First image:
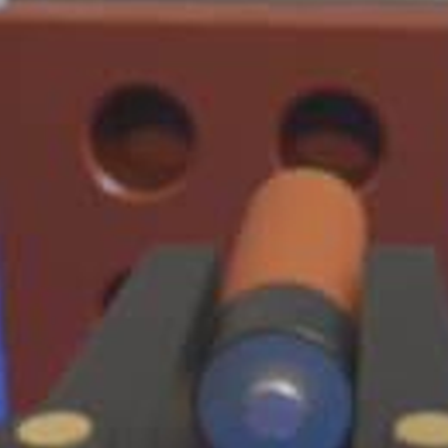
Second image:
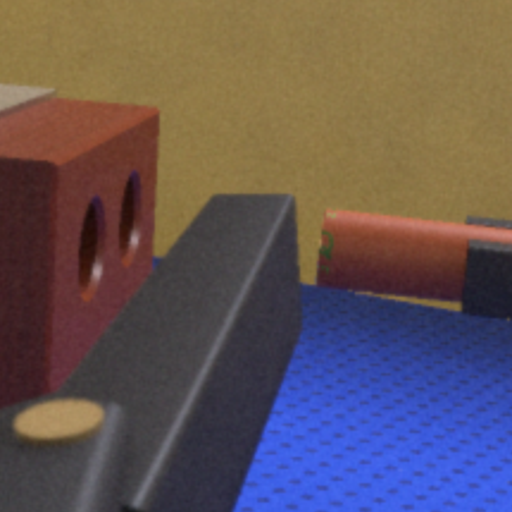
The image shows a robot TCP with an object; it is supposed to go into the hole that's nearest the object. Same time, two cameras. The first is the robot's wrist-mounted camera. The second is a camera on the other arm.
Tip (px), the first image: (305, 226)
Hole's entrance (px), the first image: (329, 146)
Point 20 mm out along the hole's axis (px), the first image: (316, 179)
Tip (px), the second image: (320, 247)
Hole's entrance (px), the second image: (130, 218)
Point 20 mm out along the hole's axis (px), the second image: (242, 228)
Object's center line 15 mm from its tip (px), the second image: (403, 257)
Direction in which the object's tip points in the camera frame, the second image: [-0.99, -0.11, -0.09]
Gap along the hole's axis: 34.1 mm
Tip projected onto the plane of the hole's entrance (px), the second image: (130, 231)
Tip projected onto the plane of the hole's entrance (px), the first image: (329, 162)
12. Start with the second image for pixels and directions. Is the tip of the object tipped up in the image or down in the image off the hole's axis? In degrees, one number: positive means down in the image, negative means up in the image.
-1
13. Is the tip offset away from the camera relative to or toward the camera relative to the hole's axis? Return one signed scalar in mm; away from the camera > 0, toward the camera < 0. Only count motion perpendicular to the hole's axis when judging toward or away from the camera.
0.4
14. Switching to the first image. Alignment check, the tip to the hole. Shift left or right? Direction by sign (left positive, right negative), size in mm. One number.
-0.1
